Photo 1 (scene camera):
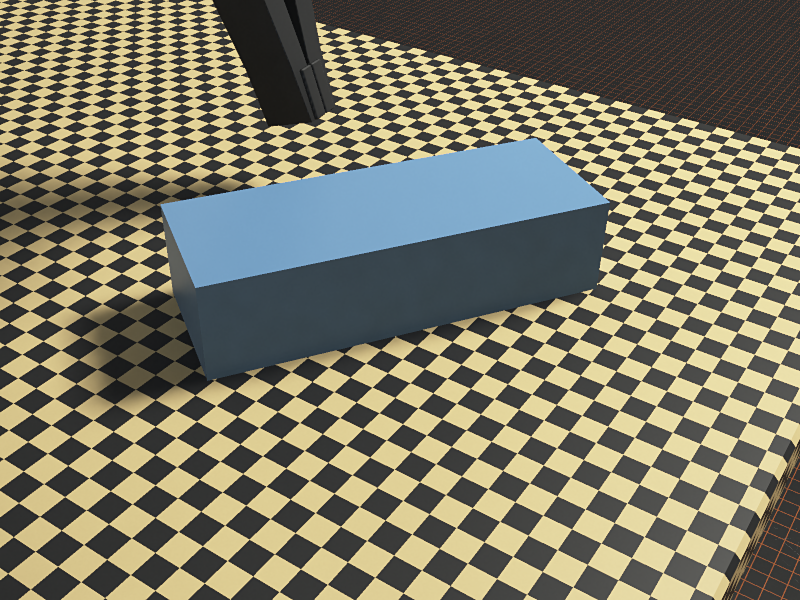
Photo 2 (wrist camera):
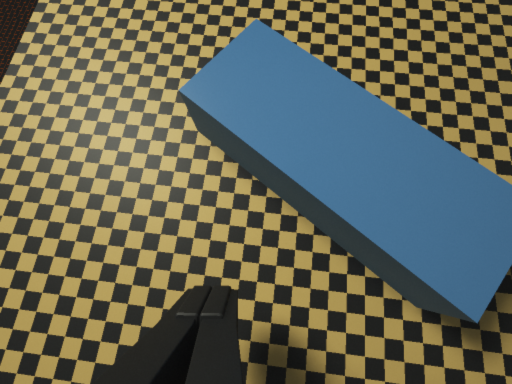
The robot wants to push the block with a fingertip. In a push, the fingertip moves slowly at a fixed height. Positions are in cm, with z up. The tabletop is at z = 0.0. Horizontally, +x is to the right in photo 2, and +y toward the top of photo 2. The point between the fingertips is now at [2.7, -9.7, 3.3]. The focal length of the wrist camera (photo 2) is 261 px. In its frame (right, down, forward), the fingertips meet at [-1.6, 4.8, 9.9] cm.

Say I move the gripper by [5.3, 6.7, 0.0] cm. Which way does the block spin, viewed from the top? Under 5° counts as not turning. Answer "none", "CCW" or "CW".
none

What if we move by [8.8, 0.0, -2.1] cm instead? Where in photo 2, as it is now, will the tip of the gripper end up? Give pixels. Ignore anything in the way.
[414, 311]

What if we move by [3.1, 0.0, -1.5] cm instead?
[291, 313]

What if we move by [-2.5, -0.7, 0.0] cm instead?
[145, 338]

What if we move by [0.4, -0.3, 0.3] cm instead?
[220, 329]

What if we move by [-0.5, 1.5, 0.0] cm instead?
[200, 277]

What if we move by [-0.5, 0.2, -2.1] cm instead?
[209, 305]

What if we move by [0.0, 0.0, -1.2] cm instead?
[217, 314]
